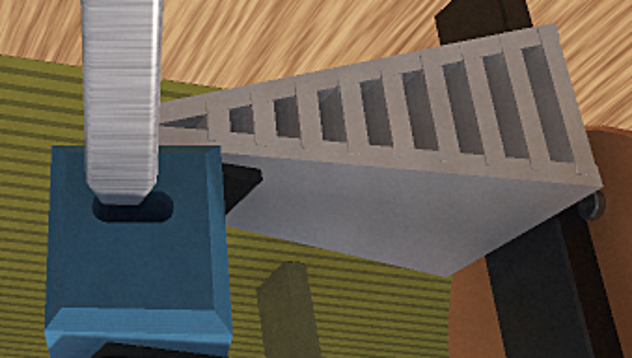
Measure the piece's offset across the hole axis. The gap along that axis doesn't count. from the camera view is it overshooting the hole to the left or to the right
to the left
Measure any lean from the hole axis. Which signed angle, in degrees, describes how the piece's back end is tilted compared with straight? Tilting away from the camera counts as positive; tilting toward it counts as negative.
+15°
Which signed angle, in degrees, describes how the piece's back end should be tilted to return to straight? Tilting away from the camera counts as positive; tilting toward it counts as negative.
-15°
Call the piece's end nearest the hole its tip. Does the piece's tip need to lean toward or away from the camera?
It needs to lean away from the camera.
